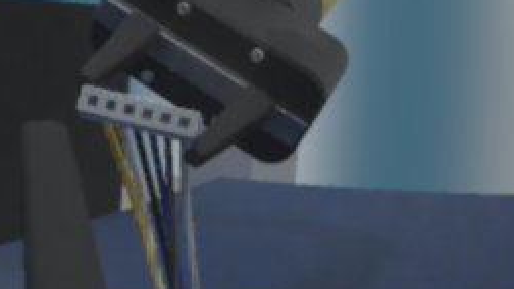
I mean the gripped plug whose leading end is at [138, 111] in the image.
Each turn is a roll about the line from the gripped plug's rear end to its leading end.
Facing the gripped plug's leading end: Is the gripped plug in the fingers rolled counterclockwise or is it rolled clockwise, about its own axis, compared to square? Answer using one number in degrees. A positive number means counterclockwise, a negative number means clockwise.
21
